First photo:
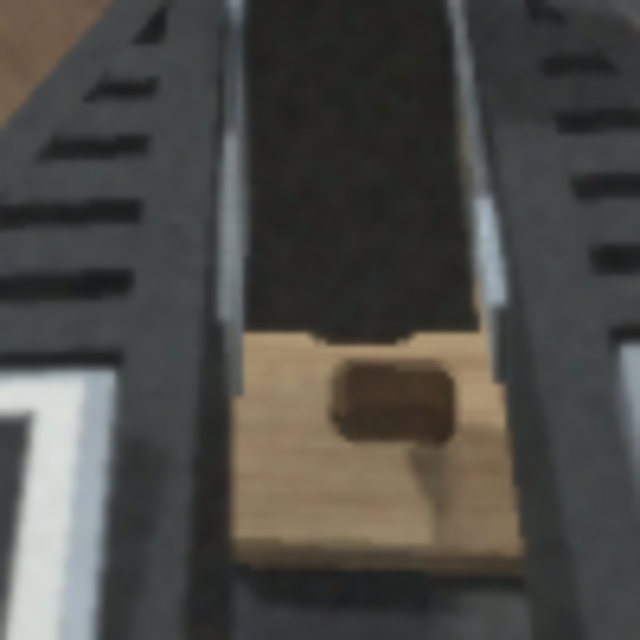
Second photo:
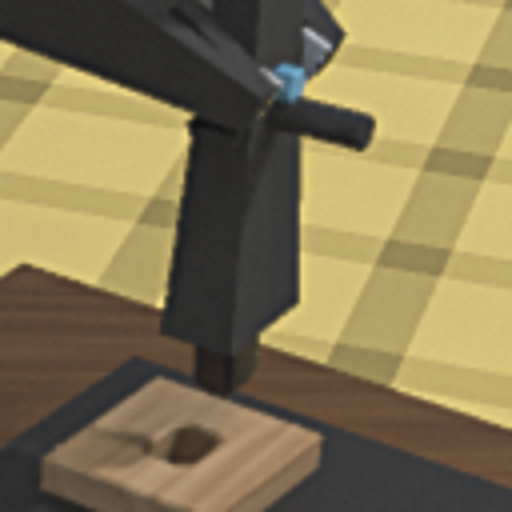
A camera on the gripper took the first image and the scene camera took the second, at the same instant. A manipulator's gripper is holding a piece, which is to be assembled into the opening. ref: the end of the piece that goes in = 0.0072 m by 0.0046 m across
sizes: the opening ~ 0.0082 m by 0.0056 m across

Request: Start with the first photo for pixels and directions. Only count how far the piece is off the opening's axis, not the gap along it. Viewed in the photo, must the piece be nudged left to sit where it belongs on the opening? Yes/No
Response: No

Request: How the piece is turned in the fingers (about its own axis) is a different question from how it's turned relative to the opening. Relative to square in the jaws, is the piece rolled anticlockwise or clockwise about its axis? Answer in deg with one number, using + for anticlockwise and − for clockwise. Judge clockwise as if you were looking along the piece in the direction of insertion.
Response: -3

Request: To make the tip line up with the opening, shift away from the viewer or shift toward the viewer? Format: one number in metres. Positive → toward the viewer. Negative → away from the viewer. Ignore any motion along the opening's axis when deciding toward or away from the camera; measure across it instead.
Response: +0.0029

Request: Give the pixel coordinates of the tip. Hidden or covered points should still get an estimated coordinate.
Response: [362, 318]

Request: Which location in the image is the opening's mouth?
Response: [395, 402]

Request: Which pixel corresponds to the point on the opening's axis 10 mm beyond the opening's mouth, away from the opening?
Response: [393, 341]

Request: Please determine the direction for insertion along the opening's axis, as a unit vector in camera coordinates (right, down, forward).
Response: [0.09, 0.57, 0.82]

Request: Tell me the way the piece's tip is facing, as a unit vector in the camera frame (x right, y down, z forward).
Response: [0.09, 0.55, 0.83]

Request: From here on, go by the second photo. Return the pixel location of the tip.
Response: [224, 383]

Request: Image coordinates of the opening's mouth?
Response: [183, 443]

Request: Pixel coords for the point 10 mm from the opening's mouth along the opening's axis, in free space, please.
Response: [192, 359]

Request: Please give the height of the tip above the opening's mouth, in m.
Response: 0.0073 m

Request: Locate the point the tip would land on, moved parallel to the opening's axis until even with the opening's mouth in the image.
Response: [217, 444]

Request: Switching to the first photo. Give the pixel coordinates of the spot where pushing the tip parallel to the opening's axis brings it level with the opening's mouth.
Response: [364, 363]

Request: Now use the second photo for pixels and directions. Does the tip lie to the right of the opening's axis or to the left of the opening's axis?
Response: right

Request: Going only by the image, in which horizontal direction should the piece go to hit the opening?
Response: Leftward

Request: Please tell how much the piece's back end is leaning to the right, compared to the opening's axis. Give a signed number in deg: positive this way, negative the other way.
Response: -1
